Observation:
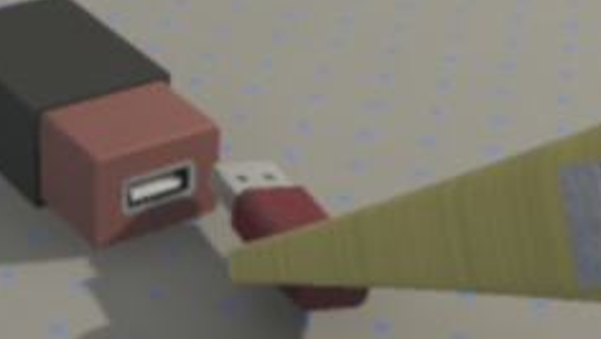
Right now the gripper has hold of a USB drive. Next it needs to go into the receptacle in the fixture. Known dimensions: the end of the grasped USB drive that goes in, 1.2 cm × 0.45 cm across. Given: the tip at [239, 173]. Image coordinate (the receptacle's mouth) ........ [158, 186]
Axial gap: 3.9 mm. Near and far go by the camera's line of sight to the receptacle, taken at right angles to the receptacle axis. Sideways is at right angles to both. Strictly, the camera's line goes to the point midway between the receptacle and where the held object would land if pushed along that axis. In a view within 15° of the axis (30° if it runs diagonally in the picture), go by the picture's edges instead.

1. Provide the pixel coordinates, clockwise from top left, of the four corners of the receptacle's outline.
[127, 184], [189, 164], [189, 189], [127, 209]
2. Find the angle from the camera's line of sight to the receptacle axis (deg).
43°
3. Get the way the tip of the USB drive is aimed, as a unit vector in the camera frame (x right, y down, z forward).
[-0.47, -0.43, 0.77]
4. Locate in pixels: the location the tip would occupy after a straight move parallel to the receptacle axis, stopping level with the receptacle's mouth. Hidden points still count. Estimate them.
[227, 163]
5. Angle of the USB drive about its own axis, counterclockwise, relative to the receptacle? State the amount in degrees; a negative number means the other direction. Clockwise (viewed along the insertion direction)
-10
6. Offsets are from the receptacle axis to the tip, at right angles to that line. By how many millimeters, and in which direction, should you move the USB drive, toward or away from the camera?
9.3 mm toward the camera
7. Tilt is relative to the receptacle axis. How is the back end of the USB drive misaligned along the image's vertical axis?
Tilted down
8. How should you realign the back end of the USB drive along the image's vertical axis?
Tilt it up
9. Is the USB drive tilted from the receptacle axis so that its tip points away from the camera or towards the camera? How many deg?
away, 6°
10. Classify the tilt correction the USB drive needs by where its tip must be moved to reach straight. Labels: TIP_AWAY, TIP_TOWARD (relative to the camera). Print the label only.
TIP_TOWARD
